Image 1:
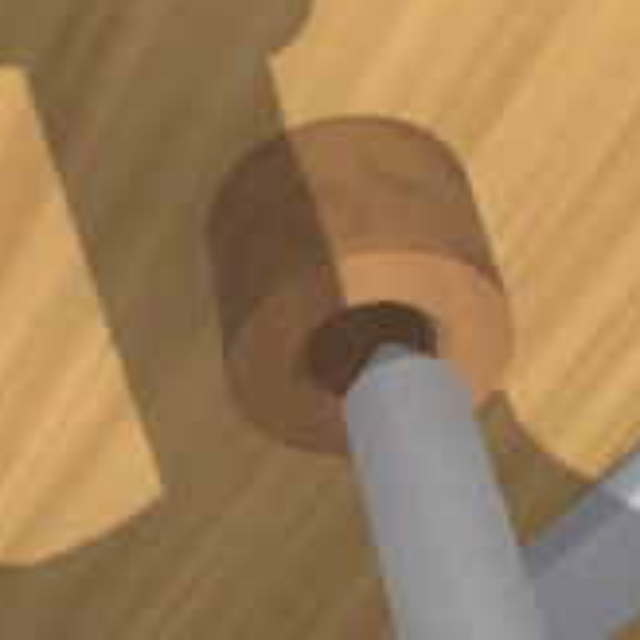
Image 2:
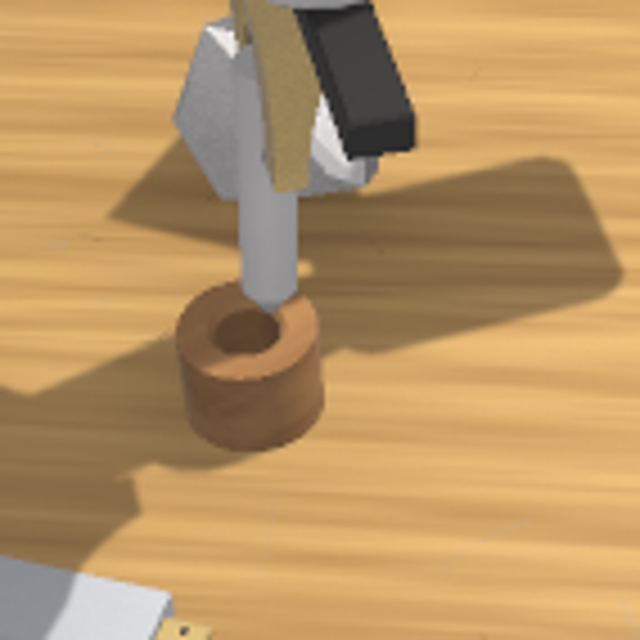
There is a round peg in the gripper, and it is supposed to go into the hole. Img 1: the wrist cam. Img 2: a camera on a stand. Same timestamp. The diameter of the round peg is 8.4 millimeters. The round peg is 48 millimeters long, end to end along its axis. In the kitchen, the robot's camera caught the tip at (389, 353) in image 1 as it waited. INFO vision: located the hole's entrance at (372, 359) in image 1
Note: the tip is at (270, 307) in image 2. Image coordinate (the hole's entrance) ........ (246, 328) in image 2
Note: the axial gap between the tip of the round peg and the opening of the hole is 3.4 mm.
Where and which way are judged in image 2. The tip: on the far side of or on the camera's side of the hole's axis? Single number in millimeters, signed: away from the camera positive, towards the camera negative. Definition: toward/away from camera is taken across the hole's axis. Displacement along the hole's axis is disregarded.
0

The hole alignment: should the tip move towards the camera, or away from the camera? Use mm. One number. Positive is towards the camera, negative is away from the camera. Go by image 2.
0

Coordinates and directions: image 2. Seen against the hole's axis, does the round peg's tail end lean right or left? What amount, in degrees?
right, 3°

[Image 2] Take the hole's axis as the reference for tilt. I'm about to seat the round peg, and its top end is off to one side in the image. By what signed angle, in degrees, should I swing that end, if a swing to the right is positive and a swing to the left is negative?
-3°

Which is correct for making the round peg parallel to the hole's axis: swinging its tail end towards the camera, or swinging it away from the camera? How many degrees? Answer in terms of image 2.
away, 1°
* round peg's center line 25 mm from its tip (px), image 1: (467, 623)
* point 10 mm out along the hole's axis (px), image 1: (394, 460)
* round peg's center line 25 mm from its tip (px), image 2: (266, 183)
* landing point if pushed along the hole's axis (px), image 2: (272, 323)
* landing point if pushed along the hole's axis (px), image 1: (382, 320)

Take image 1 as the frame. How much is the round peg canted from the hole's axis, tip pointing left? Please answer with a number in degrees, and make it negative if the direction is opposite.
2

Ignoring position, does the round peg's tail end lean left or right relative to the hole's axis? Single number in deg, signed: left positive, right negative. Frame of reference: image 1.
-2
